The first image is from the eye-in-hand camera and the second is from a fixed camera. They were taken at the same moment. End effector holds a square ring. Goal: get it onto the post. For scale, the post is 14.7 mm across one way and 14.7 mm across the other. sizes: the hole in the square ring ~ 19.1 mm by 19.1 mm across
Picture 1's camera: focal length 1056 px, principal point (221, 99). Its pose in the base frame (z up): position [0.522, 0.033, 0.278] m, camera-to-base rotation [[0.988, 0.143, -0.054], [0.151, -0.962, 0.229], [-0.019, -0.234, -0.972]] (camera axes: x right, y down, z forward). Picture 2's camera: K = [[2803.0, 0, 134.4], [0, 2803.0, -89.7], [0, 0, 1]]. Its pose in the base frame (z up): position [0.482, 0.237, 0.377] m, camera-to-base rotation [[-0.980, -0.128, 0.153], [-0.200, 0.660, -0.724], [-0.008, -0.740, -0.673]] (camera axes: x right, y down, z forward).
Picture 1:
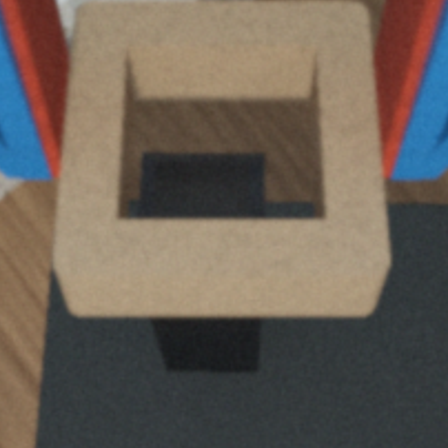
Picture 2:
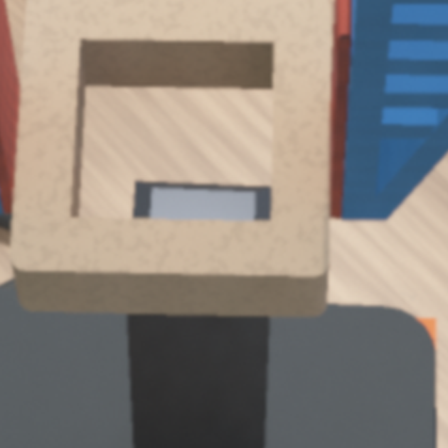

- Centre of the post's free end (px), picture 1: (201, 205)
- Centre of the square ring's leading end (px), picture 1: (221, 178)
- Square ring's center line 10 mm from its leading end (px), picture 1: (221, 131)
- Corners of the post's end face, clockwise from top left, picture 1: (156, 161), (248, 162), (247, 251), (152, 250)
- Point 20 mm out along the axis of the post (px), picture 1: (194, 136)
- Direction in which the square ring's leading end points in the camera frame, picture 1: [0.00, 0.52, 0.85]
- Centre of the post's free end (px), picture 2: (201, 235)
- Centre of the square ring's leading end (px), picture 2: (176, 173)
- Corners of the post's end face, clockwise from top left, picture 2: (152, 188), (255, 192), (251, 283), (146, 279)
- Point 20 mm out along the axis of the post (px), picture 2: (201, 133)
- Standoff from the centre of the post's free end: 10.8 mm
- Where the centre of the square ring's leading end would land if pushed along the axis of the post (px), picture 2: (177, 227)
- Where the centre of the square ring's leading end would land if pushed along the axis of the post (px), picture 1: (222, 212)

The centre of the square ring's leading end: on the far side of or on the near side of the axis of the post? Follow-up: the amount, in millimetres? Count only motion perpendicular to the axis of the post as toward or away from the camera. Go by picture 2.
Far side, 0.9 mm

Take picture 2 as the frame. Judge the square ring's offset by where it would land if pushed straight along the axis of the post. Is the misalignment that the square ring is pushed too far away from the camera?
Yes

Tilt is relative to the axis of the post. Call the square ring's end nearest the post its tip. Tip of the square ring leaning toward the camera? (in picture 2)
No

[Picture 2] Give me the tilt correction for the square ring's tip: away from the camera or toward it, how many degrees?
Toward the camera, 6°

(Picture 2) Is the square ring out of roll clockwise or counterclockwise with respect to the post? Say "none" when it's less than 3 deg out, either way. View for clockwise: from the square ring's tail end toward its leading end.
none

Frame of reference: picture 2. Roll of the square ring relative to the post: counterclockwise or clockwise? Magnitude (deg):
Counterclockwise, 1 deg

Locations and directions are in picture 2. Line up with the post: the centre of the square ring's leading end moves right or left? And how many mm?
Right, 2.4 mm

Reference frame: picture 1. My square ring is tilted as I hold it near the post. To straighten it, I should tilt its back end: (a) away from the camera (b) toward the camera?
b

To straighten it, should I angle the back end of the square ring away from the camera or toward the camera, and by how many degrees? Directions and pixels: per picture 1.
Toward the camera, 6 degrees
